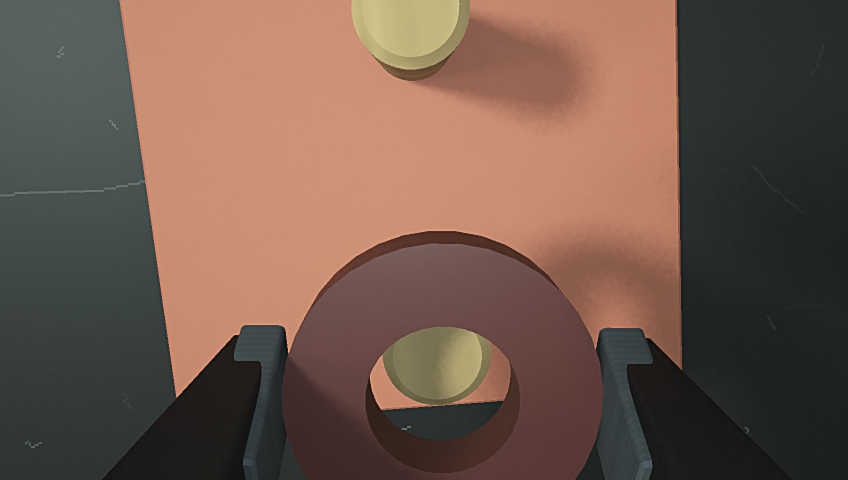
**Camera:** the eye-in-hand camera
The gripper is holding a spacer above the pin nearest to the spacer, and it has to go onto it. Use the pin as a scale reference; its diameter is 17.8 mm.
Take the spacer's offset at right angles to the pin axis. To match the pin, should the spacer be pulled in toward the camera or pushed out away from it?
Pushed out
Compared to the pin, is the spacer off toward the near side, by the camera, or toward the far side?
Toward the near side, 0.8 mm.
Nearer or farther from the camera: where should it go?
farther
